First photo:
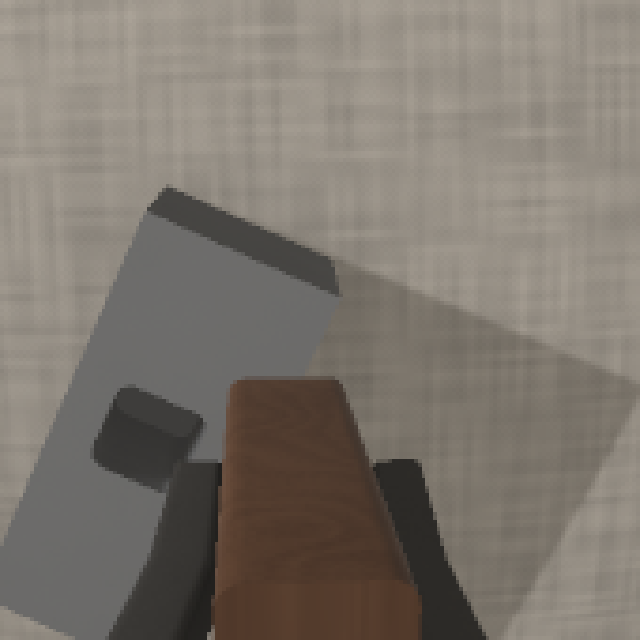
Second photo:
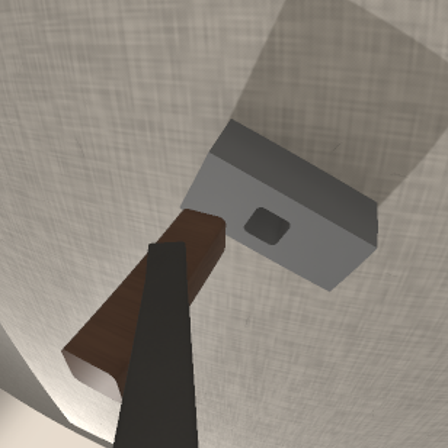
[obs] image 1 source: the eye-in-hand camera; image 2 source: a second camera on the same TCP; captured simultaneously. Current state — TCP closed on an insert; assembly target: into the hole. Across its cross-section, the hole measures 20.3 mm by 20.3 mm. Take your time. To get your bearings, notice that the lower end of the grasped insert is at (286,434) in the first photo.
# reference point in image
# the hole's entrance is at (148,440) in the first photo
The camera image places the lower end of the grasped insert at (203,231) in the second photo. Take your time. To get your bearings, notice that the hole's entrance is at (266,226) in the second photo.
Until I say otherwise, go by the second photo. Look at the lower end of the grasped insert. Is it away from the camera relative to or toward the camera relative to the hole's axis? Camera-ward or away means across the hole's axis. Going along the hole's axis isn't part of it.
Toward
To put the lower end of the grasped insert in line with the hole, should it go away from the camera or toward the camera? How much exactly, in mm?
Away, 22.8 mm
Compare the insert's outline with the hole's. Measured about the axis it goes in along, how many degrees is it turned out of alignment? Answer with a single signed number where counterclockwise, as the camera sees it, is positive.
+25 degrees
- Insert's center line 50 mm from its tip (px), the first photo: (302,560)
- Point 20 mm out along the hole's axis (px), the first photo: (135,478)
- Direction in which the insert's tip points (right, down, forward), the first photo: [-0.01, 0.01, 1.00]
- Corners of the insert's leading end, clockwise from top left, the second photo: (181,206), (226,218), (224,254), (183,242)
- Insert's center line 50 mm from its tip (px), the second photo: (138,319)
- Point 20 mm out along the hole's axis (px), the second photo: (257,253)
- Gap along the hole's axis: 42.6 mm
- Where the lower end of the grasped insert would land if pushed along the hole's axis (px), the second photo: (233,175)
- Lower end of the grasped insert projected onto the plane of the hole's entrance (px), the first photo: (285,358)
